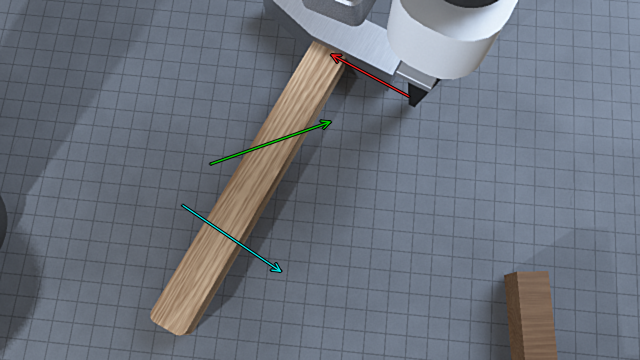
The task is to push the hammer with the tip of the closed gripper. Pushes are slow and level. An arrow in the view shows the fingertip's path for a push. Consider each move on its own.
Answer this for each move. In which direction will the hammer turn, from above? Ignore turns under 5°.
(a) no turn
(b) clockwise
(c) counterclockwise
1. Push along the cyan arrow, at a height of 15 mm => c
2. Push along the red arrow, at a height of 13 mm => a
